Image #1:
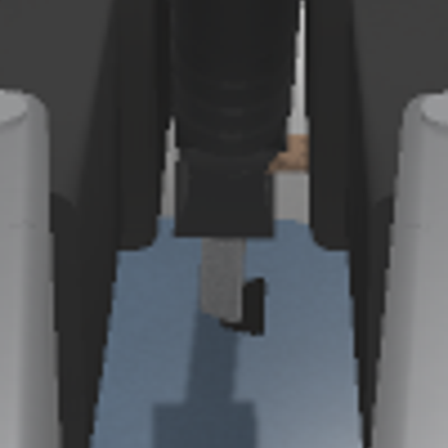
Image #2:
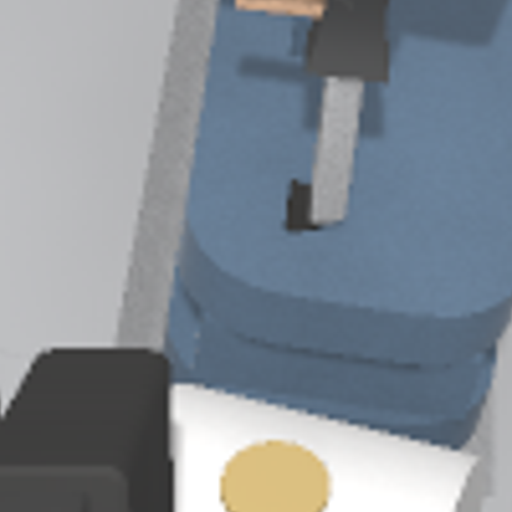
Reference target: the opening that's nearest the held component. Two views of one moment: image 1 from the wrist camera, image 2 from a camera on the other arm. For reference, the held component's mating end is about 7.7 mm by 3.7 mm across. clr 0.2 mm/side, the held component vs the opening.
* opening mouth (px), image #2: (306, 208)
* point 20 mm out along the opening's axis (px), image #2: (337, 65)
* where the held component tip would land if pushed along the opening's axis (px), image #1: (220, 299)
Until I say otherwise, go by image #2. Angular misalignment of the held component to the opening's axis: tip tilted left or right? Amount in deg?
right, 4°
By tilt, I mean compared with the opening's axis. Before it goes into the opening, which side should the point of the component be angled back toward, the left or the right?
It should be angled back toward the left.
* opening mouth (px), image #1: (242, 306)
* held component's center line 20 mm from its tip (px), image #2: (350, 32)
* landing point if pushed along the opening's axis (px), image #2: (324, 217)
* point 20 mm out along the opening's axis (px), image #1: (239, 136)
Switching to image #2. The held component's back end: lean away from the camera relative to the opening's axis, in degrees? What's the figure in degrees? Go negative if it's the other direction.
17
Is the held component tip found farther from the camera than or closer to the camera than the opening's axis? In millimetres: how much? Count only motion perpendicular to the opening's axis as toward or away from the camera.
closer, 0.8 mm
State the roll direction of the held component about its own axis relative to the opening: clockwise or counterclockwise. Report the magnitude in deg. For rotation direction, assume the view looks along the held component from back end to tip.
0°
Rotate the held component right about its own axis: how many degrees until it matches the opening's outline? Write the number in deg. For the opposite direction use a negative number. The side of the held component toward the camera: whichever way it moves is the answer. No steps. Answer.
0
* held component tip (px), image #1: (220, 288)
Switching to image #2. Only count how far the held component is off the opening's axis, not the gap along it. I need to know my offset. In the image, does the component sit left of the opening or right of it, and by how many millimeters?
Right of it, 2.1 mm
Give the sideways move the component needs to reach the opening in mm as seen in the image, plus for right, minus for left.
-2.1 mm
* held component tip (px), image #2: (326, 208)
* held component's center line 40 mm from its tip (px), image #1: (234, 24)
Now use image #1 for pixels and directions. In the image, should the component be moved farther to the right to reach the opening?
Yes
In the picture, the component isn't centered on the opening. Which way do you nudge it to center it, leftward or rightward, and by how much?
Rightward, 2.0 mm
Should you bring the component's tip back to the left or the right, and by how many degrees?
The right, 2°
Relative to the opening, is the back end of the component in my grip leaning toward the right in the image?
Yes
